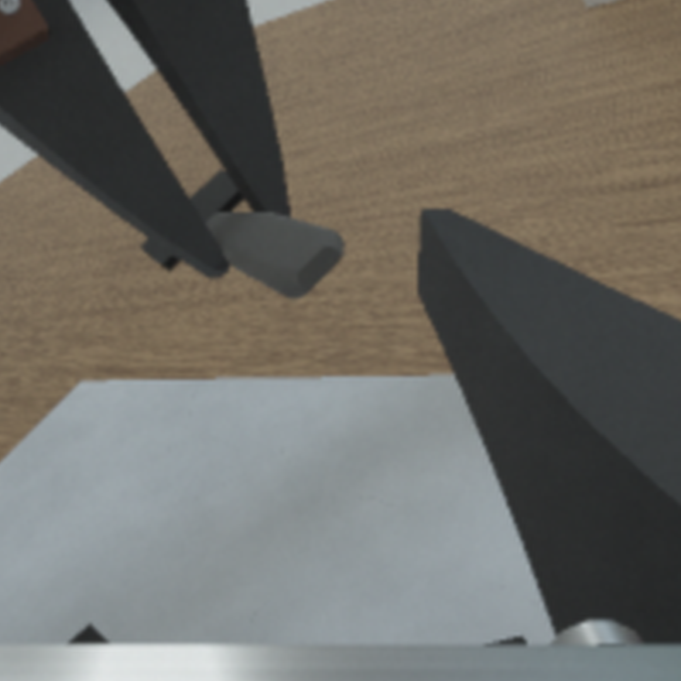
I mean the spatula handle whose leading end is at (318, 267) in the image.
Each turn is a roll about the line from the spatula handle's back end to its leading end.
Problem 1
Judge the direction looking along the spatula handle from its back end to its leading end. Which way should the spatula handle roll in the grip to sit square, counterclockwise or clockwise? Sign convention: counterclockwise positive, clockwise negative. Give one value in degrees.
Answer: +13
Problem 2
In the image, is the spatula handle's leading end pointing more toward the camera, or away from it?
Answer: toward
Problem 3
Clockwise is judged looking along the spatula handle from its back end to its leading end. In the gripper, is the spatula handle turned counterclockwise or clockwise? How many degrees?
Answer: clockwise, 13°
